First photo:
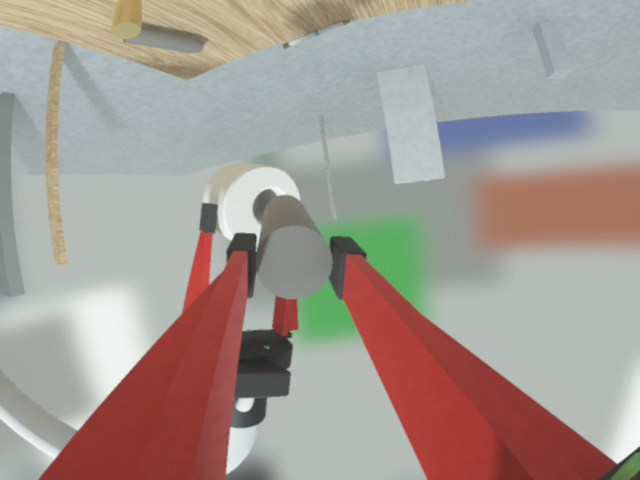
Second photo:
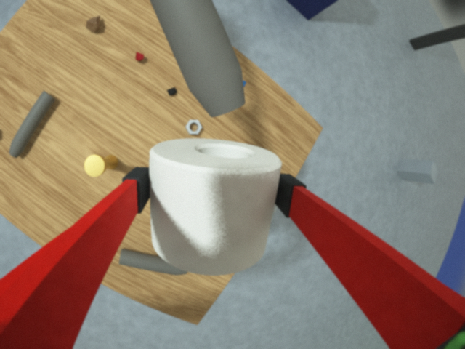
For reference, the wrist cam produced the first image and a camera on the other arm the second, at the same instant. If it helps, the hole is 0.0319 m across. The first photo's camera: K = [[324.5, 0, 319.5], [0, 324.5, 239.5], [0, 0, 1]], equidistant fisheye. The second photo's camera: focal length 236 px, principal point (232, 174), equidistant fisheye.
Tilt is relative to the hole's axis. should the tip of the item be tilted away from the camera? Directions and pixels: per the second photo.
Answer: no
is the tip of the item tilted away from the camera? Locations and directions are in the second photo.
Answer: yes
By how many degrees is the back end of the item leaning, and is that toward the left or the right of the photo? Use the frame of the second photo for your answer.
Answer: 28°, toward the left.
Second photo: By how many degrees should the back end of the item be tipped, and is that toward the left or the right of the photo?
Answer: 28°, toward the right.
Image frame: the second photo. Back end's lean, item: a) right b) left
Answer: b
